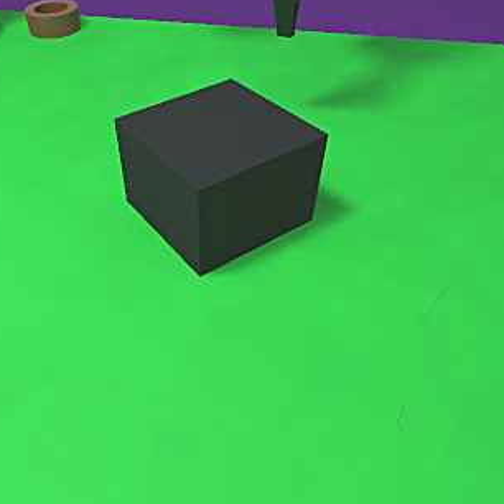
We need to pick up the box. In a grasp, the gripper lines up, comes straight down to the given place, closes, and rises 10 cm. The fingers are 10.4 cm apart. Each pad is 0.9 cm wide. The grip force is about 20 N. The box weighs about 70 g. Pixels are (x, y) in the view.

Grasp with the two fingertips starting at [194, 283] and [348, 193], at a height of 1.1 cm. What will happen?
A finger catches its edge, and pushes it aside.
